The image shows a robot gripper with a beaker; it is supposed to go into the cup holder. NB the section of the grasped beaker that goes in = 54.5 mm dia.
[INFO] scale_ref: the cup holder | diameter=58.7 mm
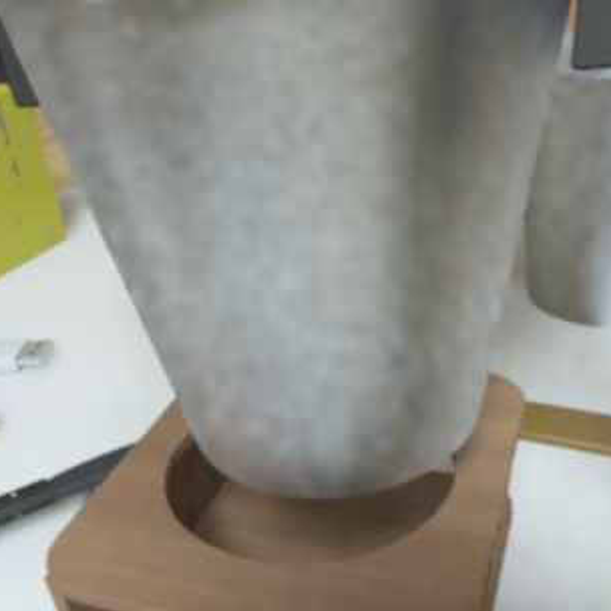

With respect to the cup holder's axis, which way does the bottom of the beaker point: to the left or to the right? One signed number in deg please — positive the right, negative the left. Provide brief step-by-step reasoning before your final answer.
Bottom at (333, 400)
50 mm back along its center line: (302, 129)
If it were straight, that would be at (314, 120)
The difference has a component of 12.9 px to the left
At about 6.69 px/mm, that's 12.9 / 6.69 = 1.9 mm
Its top leans asin(1.9 / 50) = 2° that way, so its bottom points to the right
=> 2

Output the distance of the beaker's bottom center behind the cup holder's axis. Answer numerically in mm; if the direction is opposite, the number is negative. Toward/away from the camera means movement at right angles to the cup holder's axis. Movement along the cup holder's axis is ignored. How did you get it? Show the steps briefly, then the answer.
Bottom at (333, 400), cup holder at (307, 462)
Gap along the axis ≈ 13.6 mm
Pushed straight in, it lands at (337, 457)
Its miss has a component of 2.1 px away from the viewer
Scale that way ≈ 2.94 px/mm
Offset = 2.1 / 2.94 = 0.7 mm
=> 0.7

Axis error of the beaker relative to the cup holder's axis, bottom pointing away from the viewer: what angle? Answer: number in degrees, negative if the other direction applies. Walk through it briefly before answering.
Bottom at (333, 400)
50 mm back along its center line: (302, 129)
If it were straight, that would be at (314, 120)
The difference has a component of 5.5 px toward the viewer
At about 1.65 px/mm, that's 5.5 / 1.65 = 3.3 mm
Its top leans asin(3.3 / 50) = 4° that way, so its bottom points away from the viewer
=> 4

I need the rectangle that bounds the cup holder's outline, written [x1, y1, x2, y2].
[164, 386, 456, 563]

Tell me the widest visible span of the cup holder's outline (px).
291

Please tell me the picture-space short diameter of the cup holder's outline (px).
176

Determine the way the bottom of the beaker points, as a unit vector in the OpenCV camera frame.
[0.15, 0.74, 0.66]
